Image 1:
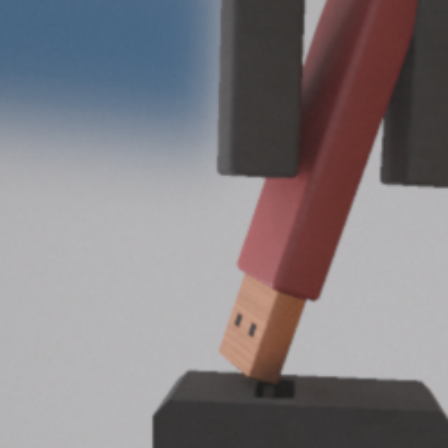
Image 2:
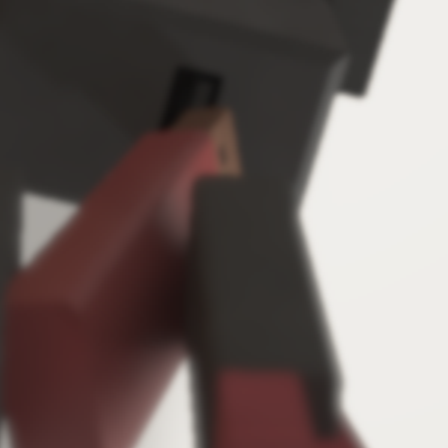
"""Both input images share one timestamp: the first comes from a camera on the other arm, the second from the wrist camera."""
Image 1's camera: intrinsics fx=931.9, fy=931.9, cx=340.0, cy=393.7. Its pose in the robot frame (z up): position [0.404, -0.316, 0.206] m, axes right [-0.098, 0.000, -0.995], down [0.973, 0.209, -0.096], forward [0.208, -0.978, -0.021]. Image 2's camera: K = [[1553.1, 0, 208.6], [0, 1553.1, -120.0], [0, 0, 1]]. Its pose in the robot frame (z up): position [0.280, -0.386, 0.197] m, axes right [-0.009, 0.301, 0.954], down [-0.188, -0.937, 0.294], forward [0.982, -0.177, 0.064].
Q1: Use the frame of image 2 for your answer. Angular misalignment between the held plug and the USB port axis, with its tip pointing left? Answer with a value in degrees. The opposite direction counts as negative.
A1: -16
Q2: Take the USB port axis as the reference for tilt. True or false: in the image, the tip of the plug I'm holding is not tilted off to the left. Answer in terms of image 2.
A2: True
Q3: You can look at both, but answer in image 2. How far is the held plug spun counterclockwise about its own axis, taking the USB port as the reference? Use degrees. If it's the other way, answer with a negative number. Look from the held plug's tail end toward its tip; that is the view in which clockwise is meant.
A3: 25
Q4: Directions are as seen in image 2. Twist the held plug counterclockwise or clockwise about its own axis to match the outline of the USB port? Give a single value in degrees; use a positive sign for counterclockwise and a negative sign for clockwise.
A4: -25
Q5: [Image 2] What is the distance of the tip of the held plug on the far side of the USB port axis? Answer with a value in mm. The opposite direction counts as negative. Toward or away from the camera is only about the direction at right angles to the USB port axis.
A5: 3.7
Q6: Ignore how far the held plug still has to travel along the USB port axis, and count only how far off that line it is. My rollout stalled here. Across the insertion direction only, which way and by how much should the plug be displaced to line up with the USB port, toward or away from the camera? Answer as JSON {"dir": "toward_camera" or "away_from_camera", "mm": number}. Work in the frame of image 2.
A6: {"dir": "toward_camera", "mm": 3.7}
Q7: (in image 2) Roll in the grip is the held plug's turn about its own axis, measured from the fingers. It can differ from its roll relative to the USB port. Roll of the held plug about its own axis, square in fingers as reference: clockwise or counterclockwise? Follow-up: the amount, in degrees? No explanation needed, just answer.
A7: counterclockwise, 13°
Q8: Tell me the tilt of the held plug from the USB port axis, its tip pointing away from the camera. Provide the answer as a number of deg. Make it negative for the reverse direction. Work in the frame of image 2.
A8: 6
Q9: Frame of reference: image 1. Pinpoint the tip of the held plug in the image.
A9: [246, 368]
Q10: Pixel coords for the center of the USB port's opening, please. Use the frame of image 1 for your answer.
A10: [275, 388]
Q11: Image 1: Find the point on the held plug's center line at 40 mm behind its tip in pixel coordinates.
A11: [346, 78]
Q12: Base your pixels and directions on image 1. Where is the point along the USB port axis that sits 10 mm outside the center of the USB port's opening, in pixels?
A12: [278, 313]
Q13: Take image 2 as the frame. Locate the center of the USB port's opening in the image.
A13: [184, 127]
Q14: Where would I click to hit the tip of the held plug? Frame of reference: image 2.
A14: [217, 165]
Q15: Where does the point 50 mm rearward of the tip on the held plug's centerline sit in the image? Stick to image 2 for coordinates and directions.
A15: [55, 391]
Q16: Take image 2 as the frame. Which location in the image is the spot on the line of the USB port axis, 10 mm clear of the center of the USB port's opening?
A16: [188, 165]
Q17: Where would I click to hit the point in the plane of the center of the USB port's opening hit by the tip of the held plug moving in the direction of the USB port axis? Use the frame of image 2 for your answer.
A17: [216, 158]
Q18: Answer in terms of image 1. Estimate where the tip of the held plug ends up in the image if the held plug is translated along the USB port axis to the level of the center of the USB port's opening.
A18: [246, 383]
